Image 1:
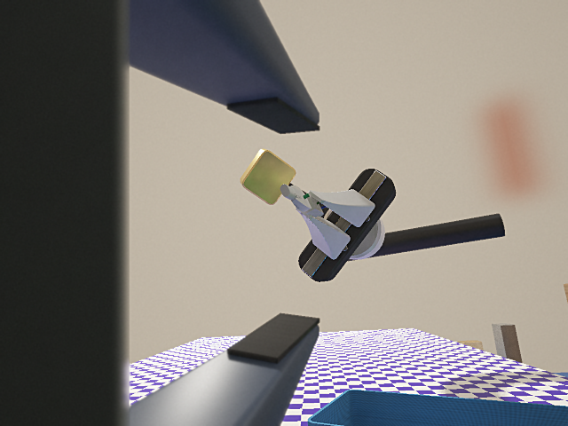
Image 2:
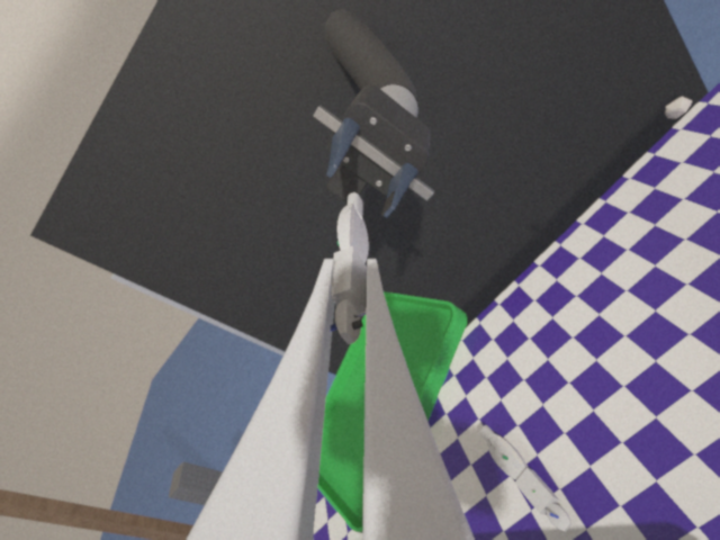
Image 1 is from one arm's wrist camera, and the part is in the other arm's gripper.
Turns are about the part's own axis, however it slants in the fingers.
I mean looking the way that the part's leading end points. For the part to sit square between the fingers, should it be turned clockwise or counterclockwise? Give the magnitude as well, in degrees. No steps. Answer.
26 deg clockwise
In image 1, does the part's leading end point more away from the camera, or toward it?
Toward
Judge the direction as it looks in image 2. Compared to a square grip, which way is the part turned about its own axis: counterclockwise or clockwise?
Counterclockwise
